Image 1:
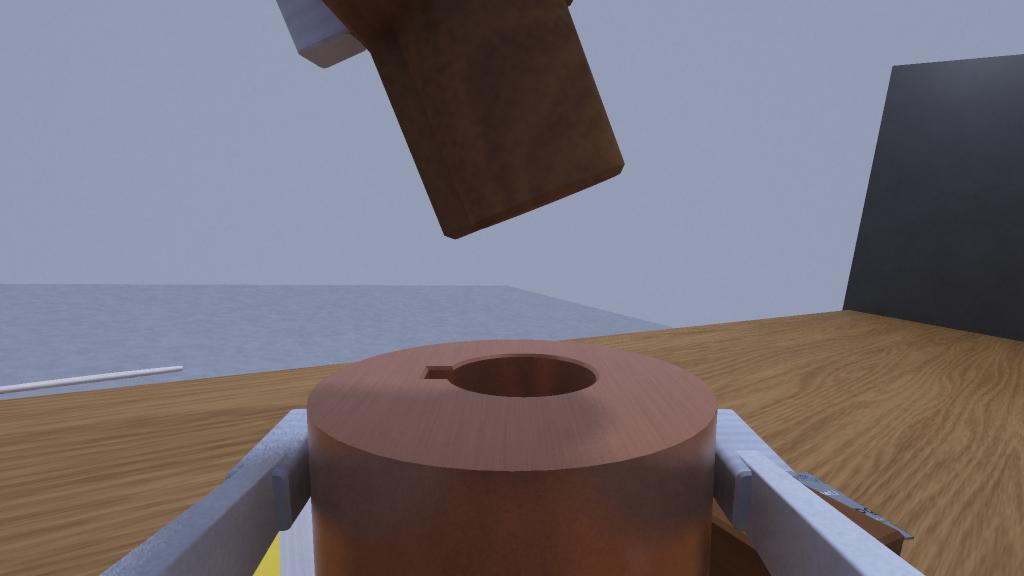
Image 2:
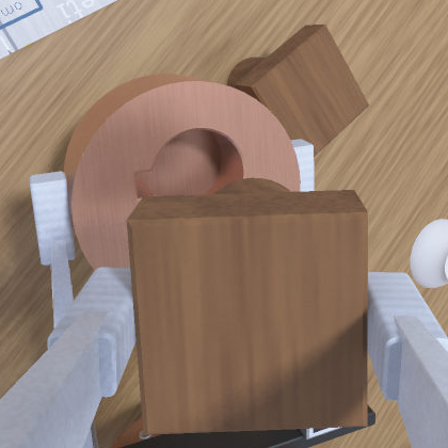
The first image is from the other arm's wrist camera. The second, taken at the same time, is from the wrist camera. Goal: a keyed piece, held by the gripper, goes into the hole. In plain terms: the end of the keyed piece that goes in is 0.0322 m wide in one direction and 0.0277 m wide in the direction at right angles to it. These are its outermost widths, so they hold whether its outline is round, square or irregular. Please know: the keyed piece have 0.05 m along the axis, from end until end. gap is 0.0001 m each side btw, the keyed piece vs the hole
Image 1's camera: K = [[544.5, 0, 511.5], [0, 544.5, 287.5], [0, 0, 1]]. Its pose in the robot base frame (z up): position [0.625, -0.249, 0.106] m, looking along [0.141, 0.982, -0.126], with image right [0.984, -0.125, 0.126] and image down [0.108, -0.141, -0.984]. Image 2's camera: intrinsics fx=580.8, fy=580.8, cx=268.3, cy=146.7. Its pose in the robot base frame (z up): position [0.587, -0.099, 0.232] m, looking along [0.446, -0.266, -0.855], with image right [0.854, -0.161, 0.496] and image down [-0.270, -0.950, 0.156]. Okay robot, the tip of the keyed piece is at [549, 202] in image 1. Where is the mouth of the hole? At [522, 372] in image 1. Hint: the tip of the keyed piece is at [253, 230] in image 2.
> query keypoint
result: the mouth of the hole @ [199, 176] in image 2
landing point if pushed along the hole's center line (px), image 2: [215, 198]
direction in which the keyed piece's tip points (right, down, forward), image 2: [-0.02, -0.19, 0.98]
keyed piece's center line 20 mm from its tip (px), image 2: [253, 261]
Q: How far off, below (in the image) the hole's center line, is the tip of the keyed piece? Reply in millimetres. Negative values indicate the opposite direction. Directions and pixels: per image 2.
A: +7.0
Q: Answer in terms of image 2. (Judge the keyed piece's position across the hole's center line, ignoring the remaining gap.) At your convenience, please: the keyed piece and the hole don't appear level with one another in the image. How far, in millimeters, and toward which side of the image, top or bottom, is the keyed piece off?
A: Toward the bottom, 7.0 mm
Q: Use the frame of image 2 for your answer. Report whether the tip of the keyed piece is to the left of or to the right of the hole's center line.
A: right
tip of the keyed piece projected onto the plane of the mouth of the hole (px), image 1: [547, 383]
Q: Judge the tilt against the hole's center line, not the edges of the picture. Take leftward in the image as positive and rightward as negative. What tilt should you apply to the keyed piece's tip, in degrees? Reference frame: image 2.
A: 21°
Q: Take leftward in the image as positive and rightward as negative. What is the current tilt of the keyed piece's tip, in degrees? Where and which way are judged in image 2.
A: -21°
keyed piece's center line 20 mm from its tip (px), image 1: [506, 89]
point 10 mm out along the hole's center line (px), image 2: [209, 184]
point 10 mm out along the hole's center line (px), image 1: [522, 320]
